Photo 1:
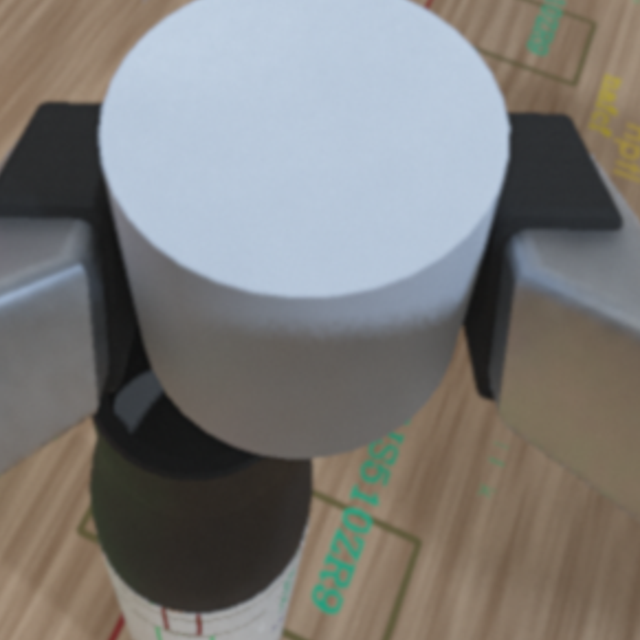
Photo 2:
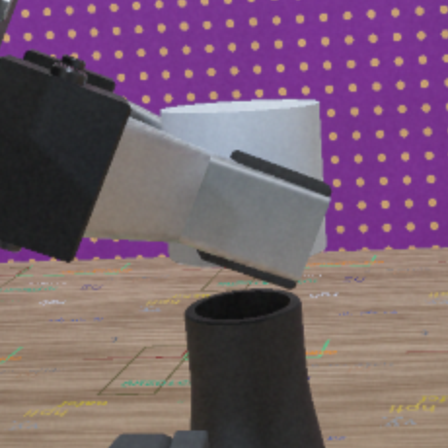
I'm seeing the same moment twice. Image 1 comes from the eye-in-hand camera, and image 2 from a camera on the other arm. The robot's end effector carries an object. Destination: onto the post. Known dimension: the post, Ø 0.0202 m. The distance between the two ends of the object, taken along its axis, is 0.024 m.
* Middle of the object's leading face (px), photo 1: (300, 303)
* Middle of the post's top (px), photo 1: (198, 363)
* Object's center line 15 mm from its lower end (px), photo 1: (303, 198)
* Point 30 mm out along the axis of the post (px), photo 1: (191, 178)
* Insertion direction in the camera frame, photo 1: [-0.07, 0.62, 0.78]
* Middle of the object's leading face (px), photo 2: (248, 252)
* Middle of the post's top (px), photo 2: (242, 304)
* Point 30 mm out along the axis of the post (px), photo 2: (227, 132)
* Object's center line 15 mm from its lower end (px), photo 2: (243, 161)
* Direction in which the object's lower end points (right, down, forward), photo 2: [0.05, 1.00, 0.08]
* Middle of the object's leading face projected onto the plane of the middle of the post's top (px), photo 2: (254, 317)
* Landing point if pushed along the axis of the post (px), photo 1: (292, 359)
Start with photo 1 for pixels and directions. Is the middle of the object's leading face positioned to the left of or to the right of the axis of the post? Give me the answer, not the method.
Right
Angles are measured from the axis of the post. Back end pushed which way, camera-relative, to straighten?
Toward the camera.
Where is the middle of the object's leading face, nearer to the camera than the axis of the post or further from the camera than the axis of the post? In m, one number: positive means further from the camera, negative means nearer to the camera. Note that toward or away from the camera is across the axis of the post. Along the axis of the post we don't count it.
0.0007
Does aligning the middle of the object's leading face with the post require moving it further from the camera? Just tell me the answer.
No
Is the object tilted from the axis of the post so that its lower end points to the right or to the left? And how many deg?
3 deg right
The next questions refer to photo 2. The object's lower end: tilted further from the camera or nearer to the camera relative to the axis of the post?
Nearer
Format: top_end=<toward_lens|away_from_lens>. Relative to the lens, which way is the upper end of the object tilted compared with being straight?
top_end=away_from_lens
